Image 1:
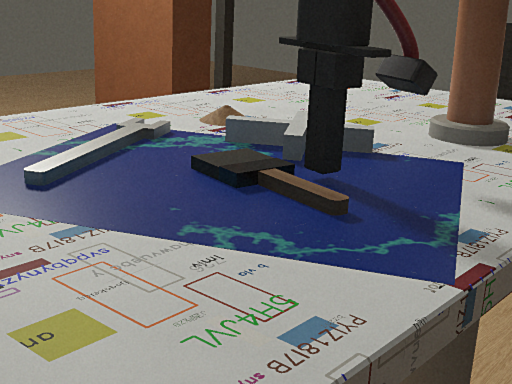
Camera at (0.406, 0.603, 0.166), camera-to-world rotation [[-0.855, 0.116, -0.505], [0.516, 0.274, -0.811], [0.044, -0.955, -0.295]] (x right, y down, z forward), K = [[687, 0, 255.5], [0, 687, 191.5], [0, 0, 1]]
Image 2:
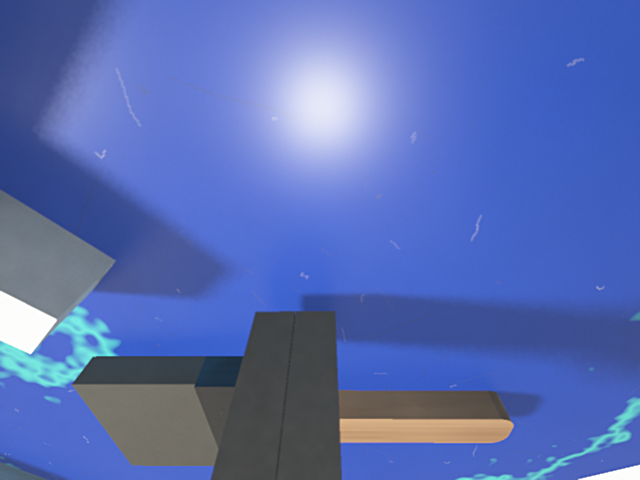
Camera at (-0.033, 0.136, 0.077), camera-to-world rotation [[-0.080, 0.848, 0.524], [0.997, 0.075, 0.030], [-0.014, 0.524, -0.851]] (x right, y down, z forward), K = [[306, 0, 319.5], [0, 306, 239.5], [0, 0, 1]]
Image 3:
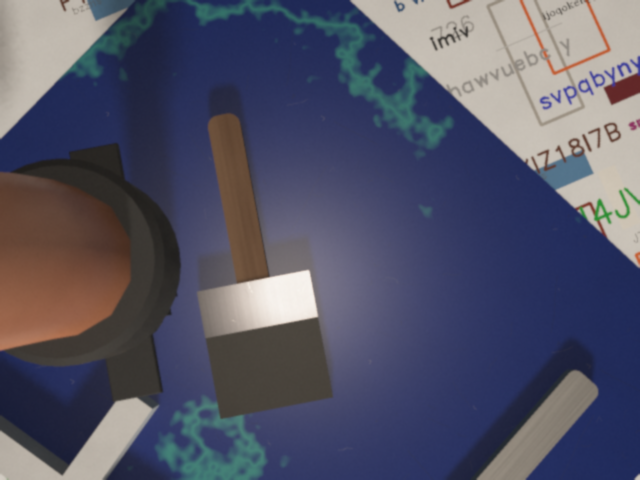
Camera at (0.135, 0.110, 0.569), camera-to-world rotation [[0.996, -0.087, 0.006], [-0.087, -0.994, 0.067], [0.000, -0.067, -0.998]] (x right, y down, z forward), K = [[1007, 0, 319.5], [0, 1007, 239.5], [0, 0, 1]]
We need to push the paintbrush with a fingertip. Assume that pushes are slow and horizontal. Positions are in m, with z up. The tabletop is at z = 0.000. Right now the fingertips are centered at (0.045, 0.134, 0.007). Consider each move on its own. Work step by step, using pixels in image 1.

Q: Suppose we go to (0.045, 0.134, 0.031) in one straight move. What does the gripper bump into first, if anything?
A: Path of the gripper's tip: (322, 170) to (324, 143)
Height above the table: 0.007 m to 0.031 m
Nothing is in the way.
Answer: Nothing

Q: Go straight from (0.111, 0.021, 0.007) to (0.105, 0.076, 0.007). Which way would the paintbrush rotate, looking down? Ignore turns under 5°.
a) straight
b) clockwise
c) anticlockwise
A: Center of mass: (260, 173)
Path: (198, 148) to (231, 162)
The line of the push goes through the center of mass.
That leaves almost no lever to turn it.
Answer: a

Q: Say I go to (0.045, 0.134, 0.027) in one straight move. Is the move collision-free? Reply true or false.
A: Path of the gripper's tip: (322, 170) to (323, 148)
Height above the table: 0.007 m to 0.027 m
Nothing is in the way.
Answer: true
